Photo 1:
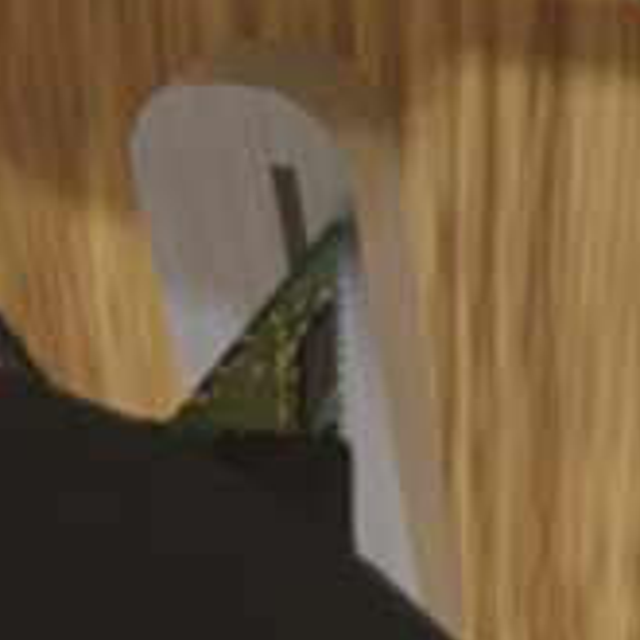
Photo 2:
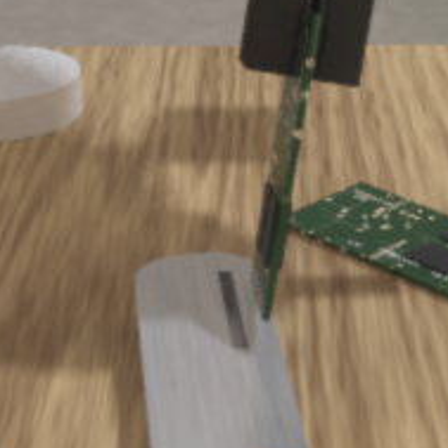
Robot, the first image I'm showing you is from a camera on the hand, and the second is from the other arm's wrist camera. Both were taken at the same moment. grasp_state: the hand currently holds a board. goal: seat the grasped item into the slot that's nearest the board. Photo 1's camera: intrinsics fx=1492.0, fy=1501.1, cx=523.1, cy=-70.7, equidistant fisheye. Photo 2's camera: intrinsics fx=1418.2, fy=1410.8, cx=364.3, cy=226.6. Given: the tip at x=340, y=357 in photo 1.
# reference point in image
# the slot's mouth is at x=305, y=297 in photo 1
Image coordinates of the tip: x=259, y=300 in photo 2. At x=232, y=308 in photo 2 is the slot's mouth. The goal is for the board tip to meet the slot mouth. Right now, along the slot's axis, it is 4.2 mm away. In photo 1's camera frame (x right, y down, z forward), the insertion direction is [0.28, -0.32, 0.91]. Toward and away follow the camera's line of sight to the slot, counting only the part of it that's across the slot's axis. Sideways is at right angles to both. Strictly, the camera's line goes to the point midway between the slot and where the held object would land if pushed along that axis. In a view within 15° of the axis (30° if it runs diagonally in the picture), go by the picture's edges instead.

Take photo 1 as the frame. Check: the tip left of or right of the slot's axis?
Right
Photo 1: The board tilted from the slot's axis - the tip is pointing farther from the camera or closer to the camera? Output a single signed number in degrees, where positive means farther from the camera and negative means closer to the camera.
18
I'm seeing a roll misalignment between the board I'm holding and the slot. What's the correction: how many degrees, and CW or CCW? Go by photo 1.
4° CCW
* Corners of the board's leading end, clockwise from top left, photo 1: x=331, y=219, x=345, y=220, x=349, y=486, x=336, y=485
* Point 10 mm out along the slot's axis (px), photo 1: x=269, y=344
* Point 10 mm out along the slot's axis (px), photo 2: x=231, y=267
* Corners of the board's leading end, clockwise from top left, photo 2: x=250, y=280, x=257, y=281, x=270, y=321, x=262, y=320
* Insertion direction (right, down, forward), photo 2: [-0.02, 0.90, 0.44]
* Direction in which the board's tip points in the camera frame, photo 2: [-0.17, 0.97, 0.18]
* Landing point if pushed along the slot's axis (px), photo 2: x=259, y=317
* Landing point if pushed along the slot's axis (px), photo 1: x=353, y=337
